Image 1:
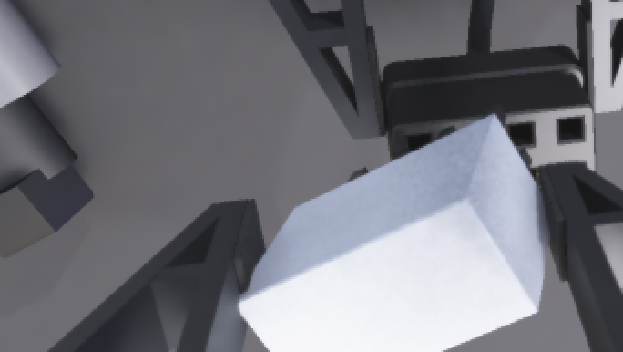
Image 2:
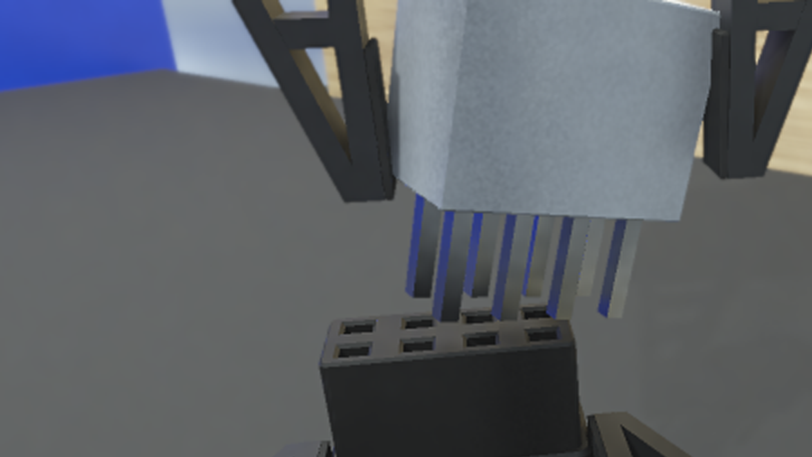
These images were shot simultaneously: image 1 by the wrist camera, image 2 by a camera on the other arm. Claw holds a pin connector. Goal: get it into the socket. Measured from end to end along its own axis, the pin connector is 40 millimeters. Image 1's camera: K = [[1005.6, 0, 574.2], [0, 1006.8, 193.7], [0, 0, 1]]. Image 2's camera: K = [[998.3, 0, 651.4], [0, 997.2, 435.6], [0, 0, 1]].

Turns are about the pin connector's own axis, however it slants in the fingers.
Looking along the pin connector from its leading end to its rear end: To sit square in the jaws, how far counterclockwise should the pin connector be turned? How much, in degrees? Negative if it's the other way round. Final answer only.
+25
